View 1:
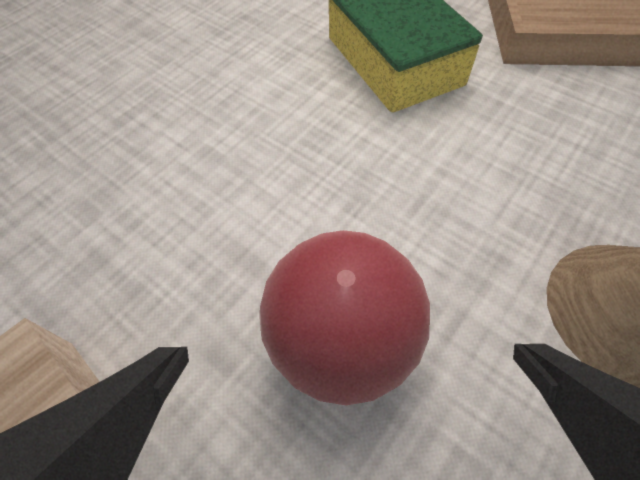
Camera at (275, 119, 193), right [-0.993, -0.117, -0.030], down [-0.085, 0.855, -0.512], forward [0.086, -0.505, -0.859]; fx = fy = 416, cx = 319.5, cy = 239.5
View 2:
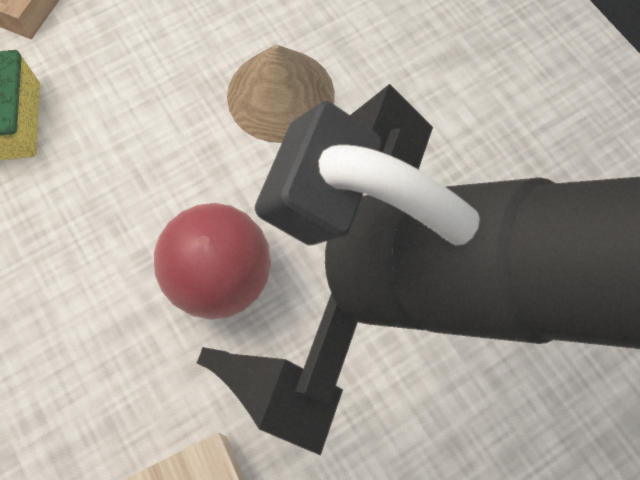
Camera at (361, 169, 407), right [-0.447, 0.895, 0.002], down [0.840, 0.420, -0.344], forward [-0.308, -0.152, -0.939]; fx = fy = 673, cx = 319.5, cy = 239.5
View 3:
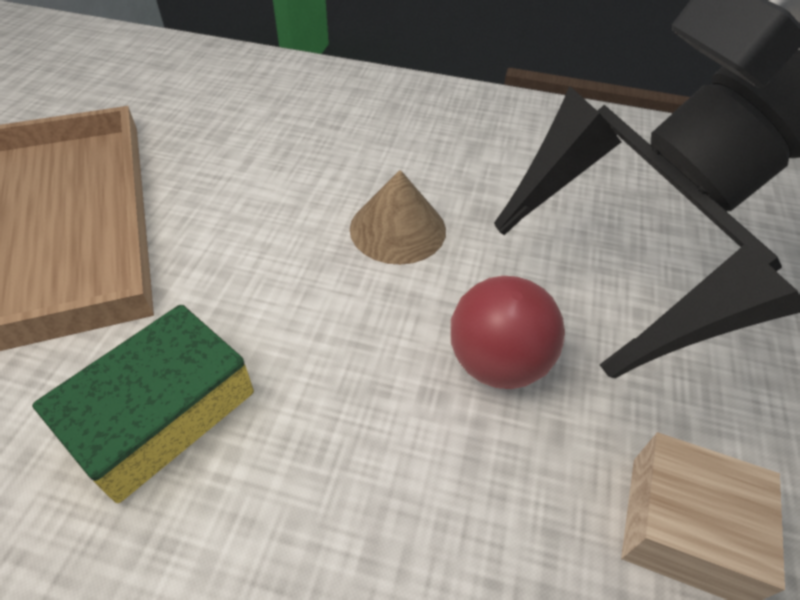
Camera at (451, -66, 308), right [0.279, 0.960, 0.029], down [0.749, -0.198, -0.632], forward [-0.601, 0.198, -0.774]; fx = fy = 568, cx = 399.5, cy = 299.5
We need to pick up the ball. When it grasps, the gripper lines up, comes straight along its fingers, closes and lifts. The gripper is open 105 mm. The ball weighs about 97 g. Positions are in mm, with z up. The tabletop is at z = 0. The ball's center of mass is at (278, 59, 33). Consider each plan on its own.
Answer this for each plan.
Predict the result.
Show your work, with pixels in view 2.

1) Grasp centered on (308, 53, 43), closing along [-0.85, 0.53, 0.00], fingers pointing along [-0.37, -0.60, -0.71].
Open fingertips: (88, 346) and (255, 251)
Their height above the table: 43 mm
Way in: a finger hits the ball at (259, 252).
Answer: A finger hits the ball on the way in.

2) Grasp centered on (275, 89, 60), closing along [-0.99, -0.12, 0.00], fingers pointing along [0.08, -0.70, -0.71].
Open fingertips: (220, 355) and (291, 182)
Their height above the table: 60 mm
Way in: clear.
Between the pads: nothing. They close 6 mm short of it.
Answer: The fingers miss it, and close on air.

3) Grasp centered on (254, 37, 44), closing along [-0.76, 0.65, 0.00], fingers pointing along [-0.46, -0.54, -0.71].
Open fingertips: (111, 237) and (281, 172)
Their height above the table: 44 mm
Way in: clear.
The fingers overlap it by 34 mm from their tips.
They meet a corner or a slope.
That's too steep for friction to hold.
Answer: It slips out of the fingers as they lift.
